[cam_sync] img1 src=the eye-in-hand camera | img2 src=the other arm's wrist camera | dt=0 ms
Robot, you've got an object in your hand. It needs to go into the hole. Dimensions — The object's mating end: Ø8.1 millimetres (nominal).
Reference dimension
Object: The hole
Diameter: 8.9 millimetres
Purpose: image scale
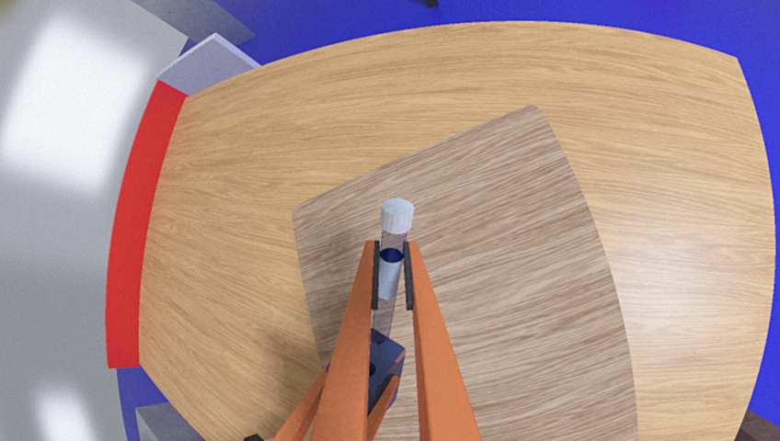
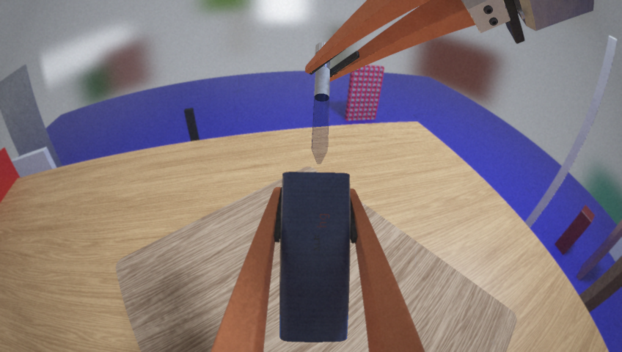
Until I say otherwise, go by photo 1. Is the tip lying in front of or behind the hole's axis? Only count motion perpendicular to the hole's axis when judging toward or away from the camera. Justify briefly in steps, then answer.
Photo 1: tip at (379, 342), hole at (366, 368)
Photo 2: tip at (319, 163), hole at (322, 180)
Let g be the gap along the axis, d the offset away from photo 1's camera, and s the offset to the right in photo 1
s ≈ 5.5 mm
In photo 1 it looks 12.8 mm out along the axis: 0.47 g + 0.88 d - 0.03 s = 12.8
In photo 2 it looks 7.9 mm out along the axis: 0.98 g - 0.16 d - 0.13 s = 7.9
Solving: g = 10.3 mm, d = 9.2 mm
=> Behind
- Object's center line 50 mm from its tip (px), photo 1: (389, 267)
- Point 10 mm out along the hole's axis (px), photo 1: (366, 359)
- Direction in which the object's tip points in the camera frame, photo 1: [-0.09, 0.83, 0.55]
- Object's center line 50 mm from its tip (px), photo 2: (322, 79)
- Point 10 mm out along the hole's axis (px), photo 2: (322, 157)
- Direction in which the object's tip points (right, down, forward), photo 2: [-0.05, 0.97, -0.25]
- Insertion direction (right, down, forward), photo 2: [-0.02, 0.97, -0.24]
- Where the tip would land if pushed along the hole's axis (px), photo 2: (318, 185)
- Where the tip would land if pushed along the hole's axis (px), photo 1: (378, 353)
